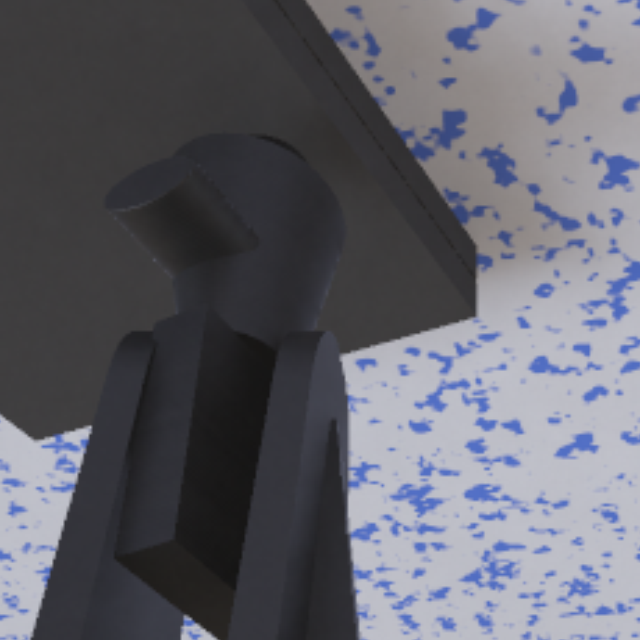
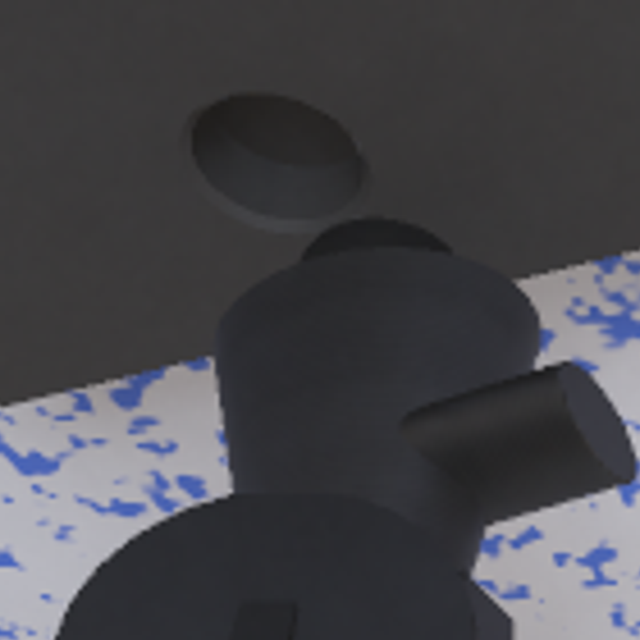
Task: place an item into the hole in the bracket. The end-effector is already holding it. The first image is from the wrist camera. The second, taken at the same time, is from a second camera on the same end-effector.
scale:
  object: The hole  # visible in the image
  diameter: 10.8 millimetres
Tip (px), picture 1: [261, 172]
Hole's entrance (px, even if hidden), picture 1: [238, 184]
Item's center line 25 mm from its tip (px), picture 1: [240, 348]
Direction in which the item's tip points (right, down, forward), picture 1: [-0.06, -0.78, 0.62]
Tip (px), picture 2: [383, 273]
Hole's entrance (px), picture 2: [275, 165]
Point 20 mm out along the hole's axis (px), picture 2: [215, 406]
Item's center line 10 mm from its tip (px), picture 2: [373, 394]
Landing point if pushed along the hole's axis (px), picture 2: [394, 218]
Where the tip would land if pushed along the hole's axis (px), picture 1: [265, 138]
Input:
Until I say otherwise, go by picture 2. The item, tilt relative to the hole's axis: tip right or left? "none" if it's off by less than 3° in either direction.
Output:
Left
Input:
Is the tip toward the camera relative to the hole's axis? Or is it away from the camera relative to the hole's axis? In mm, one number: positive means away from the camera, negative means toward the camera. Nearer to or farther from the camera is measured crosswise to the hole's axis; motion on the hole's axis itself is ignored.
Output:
2
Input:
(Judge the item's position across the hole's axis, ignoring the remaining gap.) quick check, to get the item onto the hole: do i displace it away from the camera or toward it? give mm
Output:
toward the camera, 2 mm
